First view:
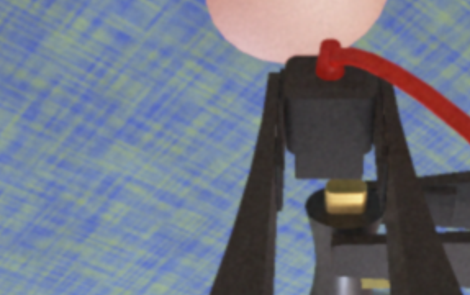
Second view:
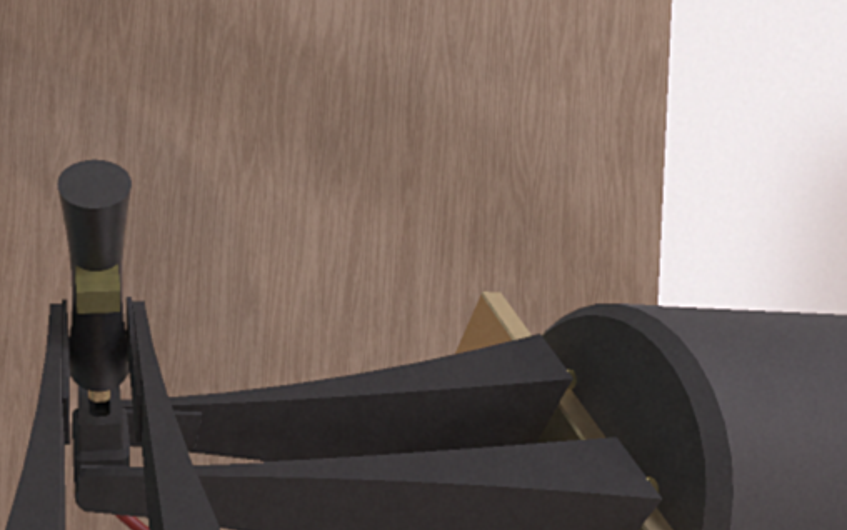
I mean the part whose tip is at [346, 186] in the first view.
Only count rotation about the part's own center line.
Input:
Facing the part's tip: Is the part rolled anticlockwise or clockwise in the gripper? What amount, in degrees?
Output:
0°
